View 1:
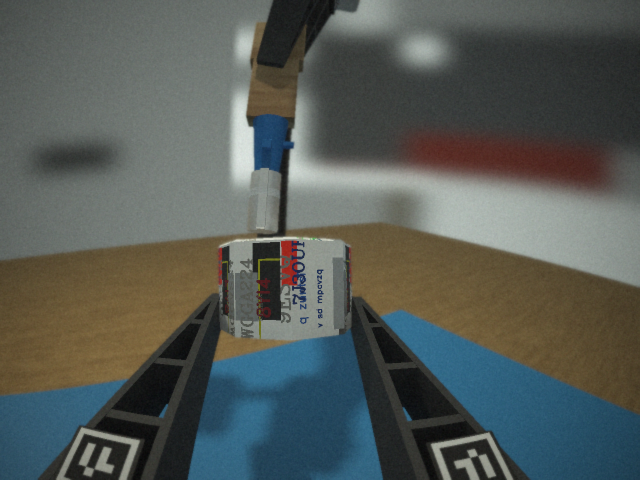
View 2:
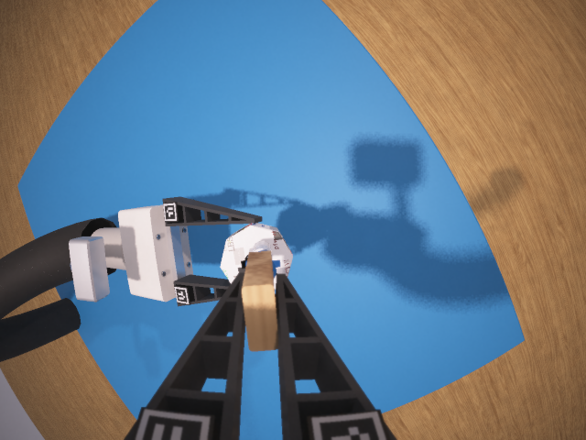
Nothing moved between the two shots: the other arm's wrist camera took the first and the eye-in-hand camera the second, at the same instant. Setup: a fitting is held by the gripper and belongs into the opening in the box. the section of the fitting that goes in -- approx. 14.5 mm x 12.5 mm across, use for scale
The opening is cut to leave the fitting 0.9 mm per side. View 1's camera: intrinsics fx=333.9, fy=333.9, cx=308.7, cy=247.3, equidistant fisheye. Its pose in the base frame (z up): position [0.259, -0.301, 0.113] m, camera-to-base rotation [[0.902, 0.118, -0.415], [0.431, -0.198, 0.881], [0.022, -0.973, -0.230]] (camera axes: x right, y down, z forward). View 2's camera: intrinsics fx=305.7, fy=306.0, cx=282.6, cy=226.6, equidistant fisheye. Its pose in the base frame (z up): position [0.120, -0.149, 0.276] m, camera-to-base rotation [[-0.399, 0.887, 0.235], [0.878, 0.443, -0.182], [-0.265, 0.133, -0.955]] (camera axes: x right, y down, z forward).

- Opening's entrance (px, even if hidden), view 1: [286, 244]
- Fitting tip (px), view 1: [262, 231]
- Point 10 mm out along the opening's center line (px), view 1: [286, 218]
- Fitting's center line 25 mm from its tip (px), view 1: [266, 172]
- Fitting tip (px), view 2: [262, 249]
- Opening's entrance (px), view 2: [254, 262]
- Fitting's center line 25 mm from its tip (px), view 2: [261, 259]
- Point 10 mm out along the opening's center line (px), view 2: [254, 266]
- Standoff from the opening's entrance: 6 mm
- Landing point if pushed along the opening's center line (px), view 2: [262, 248]
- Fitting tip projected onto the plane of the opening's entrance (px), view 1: [262, 246]
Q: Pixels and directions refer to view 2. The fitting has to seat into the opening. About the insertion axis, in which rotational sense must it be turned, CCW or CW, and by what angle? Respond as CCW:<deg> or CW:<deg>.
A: CCW:4.3
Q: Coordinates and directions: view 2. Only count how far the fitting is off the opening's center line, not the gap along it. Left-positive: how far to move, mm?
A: 5 mm
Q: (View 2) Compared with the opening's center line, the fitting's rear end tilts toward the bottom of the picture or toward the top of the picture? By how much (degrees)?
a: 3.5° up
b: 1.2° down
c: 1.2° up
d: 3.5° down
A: d
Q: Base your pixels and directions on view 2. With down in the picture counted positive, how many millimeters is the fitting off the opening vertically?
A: -10 mm
